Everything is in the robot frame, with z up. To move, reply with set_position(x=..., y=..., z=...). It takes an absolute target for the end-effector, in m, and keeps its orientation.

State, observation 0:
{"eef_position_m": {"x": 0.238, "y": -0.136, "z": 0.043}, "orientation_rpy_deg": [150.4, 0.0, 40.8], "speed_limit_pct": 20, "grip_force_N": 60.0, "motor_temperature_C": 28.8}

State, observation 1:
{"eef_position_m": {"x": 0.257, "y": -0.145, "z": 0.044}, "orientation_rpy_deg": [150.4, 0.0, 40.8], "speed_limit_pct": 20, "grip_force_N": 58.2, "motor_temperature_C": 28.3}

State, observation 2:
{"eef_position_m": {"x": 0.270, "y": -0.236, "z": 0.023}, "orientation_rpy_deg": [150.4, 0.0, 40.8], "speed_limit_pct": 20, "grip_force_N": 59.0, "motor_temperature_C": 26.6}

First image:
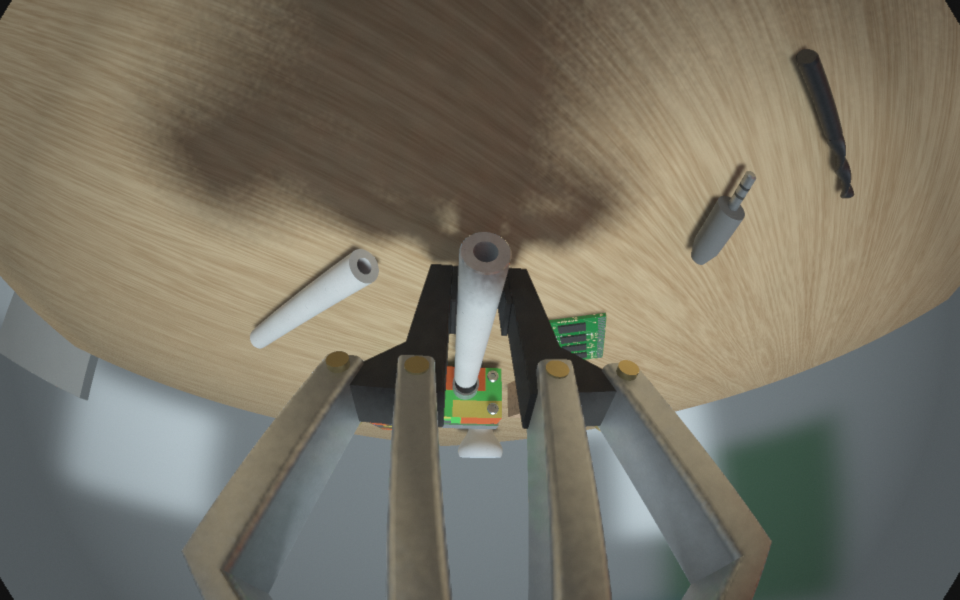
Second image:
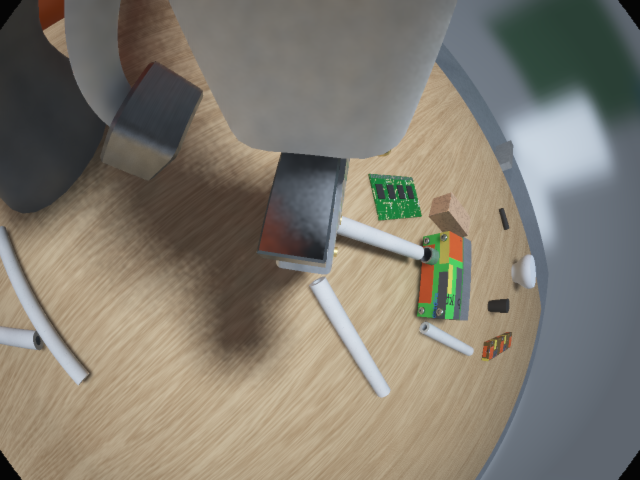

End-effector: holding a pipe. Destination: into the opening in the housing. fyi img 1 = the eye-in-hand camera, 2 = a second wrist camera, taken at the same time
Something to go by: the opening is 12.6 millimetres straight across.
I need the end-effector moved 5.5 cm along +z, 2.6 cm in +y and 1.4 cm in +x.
set_position(x=0.284, y=-0.210, z=0.078)
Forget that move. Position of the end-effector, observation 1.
{"x": 0.257, "y": -0.145, "z": 0.044}
